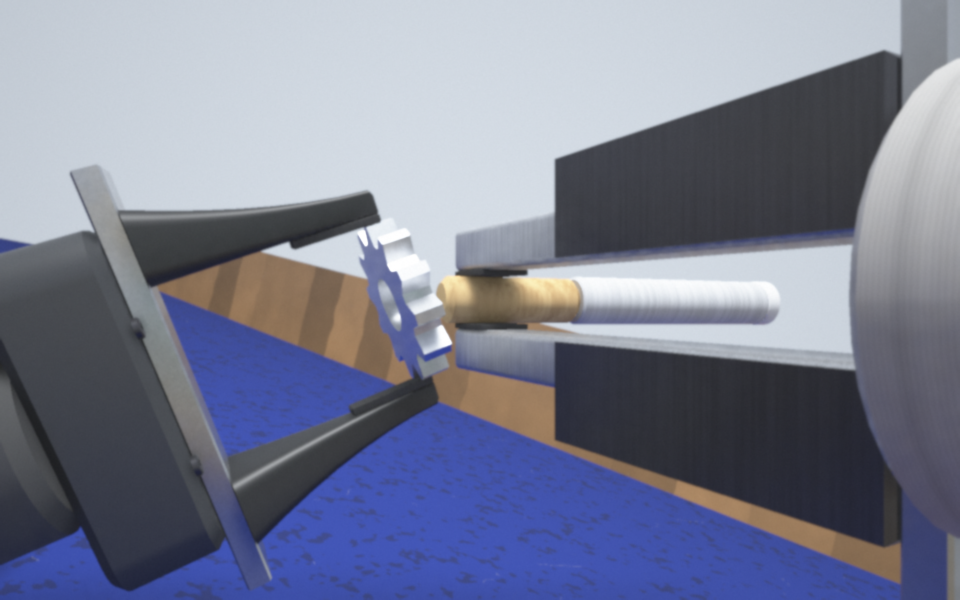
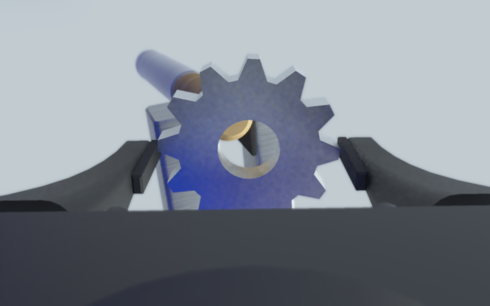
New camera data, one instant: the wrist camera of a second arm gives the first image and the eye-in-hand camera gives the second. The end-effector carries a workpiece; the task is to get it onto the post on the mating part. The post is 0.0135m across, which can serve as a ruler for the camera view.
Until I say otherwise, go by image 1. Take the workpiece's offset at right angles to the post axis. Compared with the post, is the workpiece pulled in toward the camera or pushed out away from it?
Pulled in
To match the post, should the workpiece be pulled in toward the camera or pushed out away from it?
Pushed out
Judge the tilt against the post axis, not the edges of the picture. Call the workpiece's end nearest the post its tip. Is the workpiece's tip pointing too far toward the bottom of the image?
No
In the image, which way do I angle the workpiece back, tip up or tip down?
Tip down
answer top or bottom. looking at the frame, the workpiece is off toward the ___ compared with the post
top
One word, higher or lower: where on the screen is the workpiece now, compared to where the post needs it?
higher
